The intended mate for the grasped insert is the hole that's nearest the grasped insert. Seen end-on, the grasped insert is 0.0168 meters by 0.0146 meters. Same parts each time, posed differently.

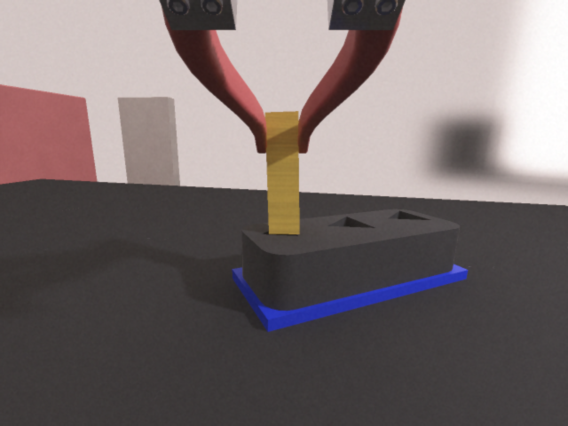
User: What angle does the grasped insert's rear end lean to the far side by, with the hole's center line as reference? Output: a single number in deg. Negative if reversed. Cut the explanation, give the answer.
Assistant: 1

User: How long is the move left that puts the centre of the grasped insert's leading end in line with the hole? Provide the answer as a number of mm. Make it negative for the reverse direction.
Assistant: 2.6

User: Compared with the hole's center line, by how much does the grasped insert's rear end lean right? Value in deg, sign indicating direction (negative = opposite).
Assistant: -2

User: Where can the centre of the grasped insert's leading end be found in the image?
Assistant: (285, 231)

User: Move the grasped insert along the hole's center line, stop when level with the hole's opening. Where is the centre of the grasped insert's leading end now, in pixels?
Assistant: (285, 232)

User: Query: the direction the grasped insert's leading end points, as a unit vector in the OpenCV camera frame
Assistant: [0.02, 0.97, 0.25]

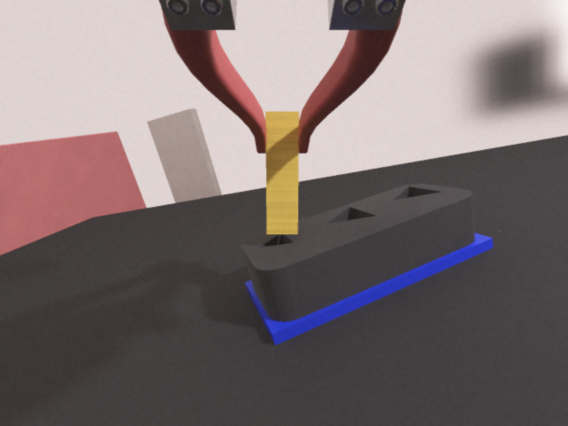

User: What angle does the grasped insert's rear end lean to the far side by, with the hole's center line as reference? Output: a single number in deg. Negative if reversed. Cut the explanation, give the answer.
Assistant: 3

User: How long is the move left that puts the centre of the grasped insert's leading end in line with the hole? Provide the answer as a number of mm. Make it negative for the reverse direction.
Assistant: 3.8

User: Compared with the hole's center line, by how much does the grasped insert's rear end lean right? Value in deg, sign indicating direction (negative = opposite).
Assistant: 14

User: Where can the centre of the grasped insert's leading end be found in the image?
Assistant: (282, 231)

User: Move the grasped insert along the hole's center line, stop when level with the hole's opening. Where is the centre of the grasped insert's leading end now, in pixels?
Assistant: (284, 239)

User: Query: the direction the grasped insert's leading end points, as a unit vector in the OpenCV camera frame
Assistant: [0.00, 0.98, 0.22]

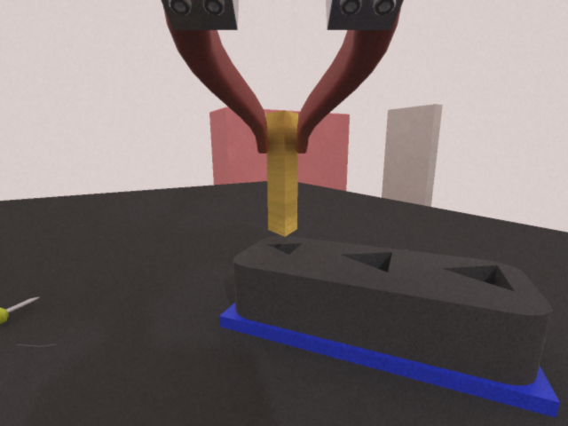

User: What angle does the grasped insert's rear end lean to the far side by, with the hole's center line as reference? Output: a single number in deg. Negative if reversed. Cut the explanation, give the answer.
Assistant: 0

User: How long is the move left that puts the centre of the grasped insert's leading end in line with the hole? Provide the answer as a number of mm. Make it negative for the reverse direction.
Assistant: -1.6

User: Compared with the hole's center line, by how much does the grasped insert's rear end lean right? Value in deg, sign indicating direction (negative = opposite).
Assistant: 0

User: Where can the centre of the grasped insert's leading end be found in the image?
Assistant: (283, 231)

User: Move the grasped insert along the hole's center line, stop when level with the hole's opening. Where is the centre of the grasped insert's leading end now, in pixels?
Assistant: (283, 248)

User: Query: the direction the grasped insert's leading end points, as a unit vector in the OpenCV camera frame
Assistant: [0.01, 0.97, 0.24]

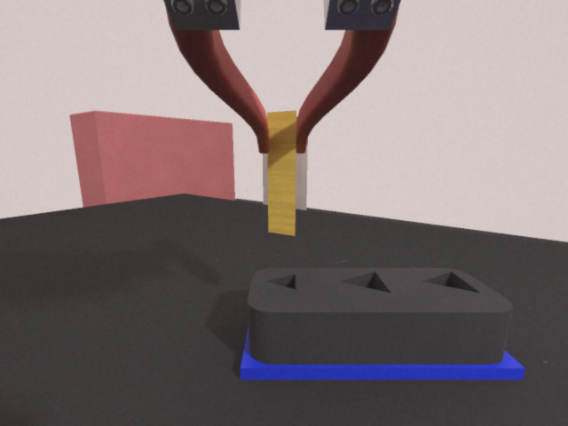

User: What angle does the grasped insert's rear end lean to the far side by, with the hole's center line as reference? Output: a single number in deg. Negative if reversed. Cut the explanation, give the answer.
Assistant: 0

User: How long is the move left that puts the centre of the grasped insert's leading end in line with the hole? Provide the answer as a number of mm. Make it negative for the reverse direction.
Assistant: 0.0

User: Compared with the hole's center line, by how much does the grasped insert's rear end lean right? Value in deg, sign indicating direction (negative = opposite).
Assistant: 0

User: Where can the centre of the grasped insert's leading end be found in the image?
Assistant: (285, 231)

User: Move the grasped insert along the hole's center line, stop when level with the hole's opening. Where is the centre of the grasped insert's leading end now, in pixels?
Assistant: (285, 281)

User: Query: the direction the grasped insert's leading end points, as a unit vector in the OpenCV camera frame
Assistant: [0.00, 0.98, 0.22]

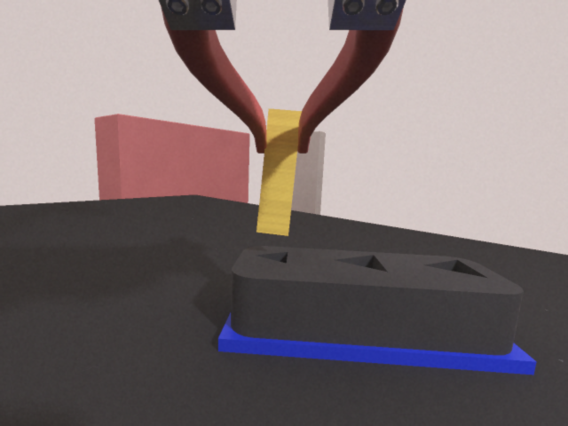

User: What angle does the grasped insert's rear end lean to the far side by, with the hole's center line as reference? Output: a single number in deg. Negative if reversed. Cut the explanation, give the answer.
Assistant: 4

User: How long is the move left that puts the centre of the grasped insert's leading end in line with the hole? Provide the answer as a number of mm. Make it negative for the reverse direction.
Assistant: -2.0

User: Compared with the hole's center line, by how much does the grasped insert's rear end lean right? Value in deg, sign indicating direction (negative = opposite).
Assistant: 4

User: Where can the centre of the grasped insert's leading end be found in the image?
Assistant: (273, 232)

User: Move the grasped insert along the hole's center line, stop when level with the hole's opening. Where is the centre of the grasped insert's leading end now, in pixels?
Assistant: (272, 256)

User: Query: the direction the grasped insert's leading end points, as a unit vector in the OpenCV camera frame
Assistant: [-0.10, 0.99, 0.10]

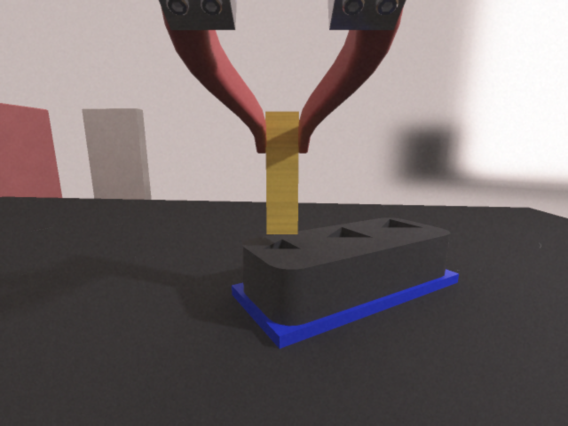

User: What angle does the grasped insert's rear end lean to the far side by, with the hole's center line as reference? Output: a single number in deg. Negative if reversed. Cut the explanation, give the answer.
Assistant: 0

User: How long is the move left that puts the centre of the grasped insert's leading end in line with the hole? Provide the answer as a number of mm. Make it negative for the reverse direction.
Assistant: 0.1

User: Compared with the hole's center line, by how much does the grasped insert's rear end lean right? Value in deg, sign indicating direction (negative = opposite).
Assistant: 0

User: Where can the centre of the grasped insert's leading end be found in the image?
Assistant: (282, 231)

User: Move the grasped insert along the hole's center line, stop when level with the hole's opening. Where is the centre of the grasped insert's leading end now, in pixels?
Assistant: (282, 245)

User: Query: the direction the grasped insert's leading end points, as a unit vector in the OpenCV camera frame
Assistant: [0.00, 0.98, 0.22]

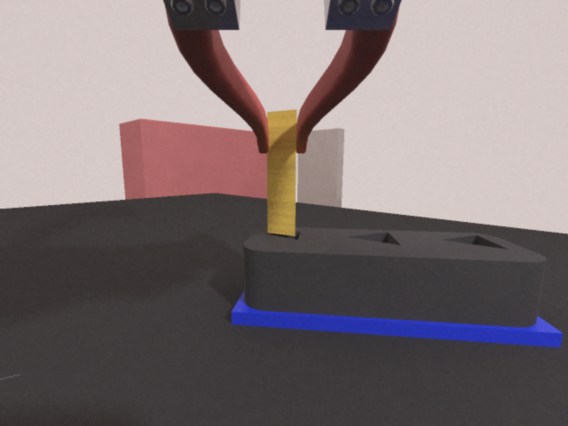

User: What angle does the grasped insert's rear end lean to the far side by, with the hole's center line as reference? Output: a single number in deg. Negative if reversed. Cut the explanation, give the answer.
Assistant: 0

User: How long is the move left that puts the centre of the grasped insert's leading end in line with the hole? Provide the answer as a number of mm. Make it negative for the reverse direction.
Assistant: -1.9

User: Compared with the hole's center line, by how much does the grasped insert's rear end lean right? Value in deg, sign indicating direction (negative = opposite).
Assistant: 0

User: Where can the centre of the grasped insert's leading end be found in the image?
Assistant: (285, 232)

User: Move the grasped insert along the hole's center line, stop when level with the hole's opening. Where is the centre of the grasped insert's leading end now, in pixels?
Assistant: (285, 234)

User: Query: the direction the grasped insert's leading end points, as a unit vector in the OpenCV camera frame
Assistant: [-0.01, 0.99, 0.17]
